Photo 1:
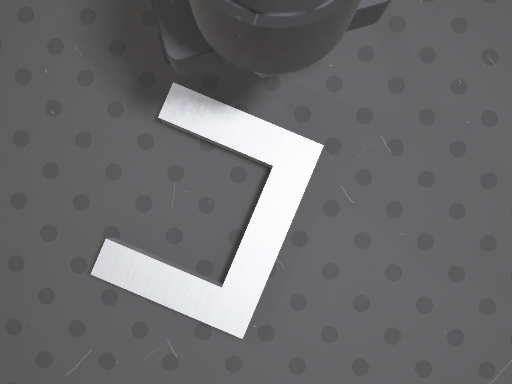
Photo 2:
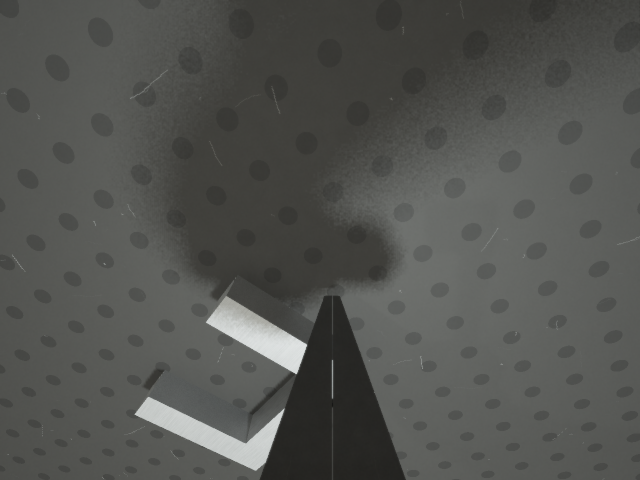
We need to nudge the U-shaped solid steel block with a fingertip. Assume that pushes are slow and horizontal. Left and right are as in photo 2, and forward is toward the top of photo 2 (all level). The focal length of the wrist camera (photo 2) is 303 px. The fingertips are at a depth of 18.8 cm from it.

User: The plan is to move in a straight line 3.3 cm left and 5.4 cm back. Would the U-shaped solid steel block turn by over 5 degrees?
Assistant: No.

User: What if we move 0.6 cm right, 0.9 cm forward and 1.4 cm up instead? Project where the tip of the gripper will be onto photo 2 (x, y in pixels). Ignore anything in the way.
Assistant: [342, 301]

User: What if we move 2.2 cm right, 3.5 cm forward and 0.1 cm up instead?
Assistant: [371, 250]

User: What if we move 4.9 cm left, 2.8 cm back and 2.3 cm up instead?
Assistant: [249, 359]

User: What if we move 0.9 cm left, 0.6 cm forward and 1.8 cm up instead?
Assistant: [317, 311]

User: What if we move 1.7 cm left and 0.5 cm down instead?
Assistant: [304, 295]
